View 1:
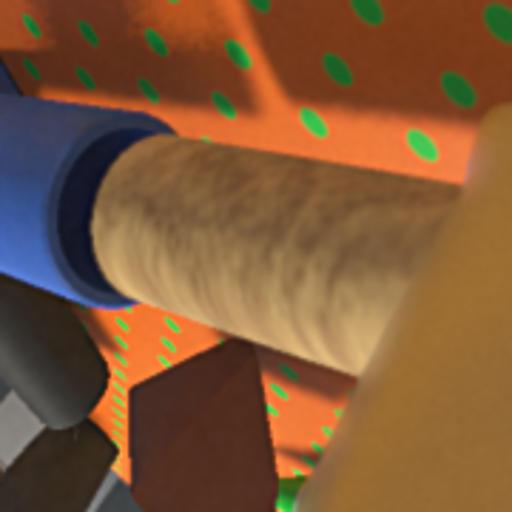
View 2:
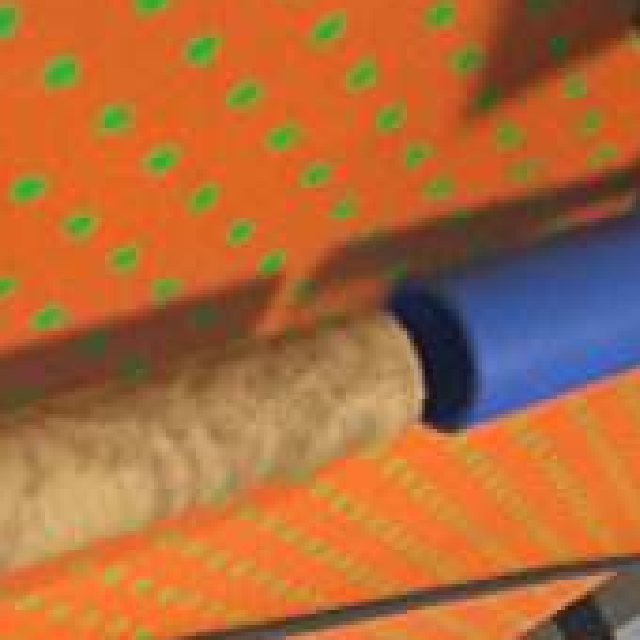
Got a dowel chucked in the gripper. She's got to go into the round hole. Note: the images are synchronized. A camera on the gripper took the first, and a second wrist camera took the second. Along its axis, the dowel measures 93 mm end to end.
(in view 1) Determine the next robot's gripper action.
It's lined up and straight, so slide it straight in.
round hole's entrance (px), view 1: [125, 211]
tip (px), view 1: [160, 218]
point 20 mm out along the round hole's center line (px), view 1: [255, 244]
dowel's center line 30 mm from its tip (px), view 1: [397, 278]
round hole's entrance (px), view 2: [426, 355]
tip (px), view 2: [380, 370]
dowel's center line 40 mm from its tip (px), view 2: [37, 482]
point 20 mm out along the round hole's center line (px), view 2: [271, 405]
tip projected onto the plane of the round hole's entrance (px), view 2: [426, 355]
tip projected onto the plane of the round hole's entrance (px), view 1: [125, 209]
